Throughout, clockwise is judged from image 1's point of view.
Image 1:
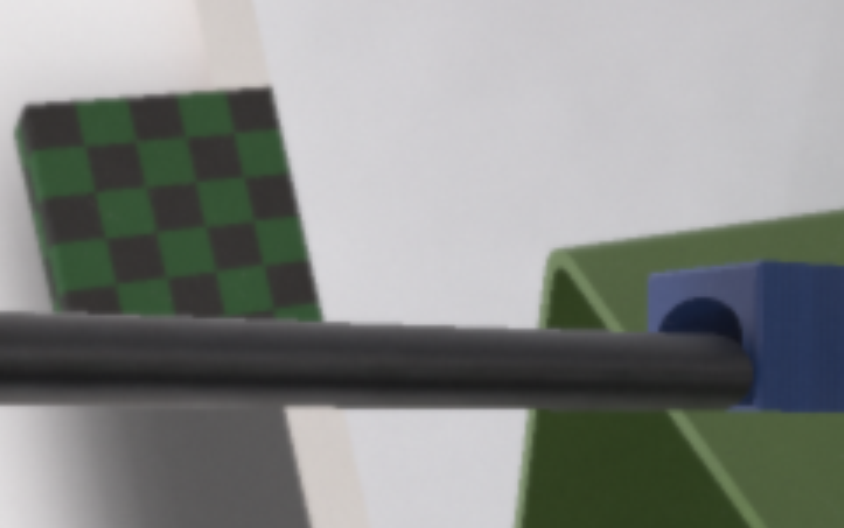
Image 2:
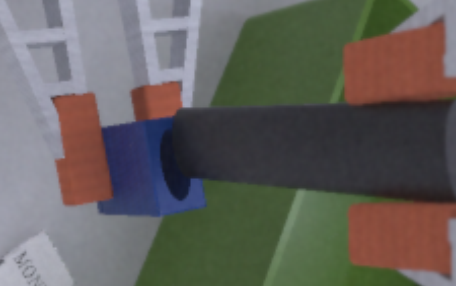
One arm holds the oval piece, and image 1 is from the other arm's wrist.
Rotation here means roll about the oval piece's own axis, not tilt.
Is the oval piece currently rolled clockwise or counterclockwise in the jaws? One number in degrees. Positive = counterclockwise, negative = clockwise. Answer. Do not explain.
7
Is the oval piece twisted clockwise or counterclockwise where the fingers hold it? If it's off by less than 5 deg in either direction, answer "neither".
counterclockwise
